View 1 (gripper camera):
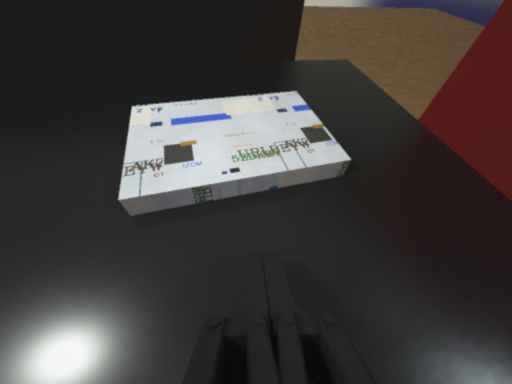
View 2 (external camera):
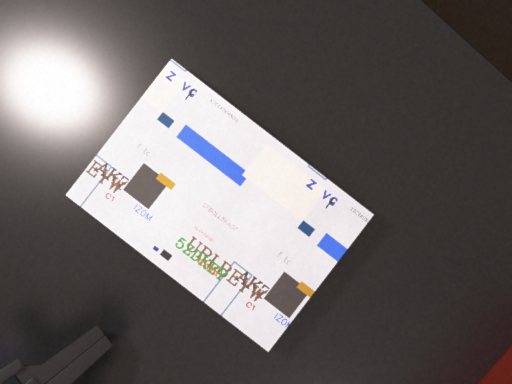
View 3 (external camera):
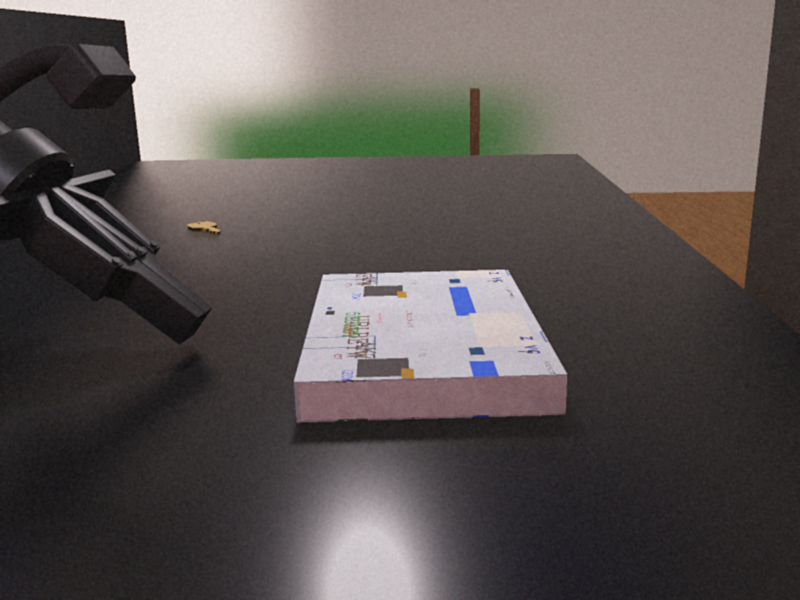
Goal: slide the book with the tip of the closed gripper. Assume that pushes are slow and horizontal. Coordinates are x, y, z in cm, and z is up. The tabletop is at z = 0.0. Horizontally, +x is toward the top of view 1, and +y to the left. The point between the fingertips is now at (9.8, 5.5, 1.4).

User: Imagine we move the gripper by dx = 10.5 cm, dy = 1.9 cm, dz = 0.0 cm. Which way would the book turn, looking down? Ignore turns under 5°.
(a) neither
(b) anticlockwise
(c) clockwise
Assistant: a

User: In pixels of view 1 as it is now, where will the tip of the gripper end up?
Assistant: (237, 151)

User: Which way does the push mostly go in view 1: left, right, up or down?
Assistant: up

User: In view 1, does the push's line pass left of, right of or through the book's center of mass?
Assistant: Through it

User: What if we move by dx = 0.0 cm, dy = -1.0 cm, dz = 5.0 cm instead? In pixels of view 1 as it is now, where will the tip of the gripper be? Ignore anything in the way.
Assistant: (292, 226)

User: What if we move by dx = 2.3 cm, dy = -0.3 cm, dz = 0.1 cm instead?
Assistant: (265, 232)
